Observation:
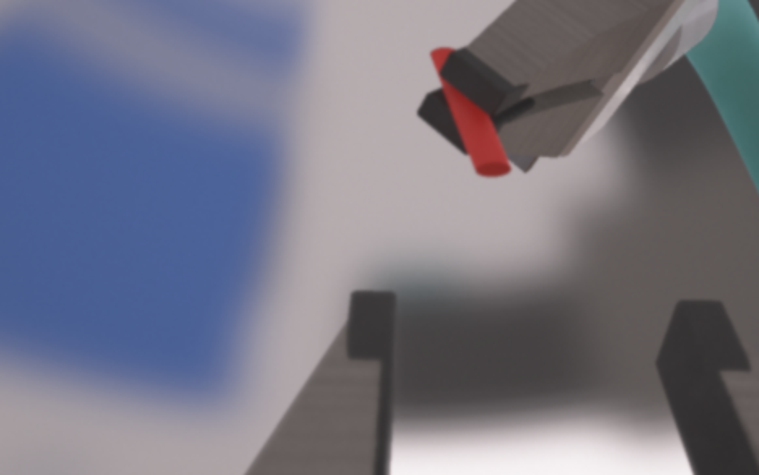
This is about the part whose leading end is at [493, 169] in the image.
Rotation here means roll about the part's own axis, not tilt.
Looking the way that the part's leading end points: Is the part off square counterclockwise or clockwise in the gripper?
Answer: clockwise
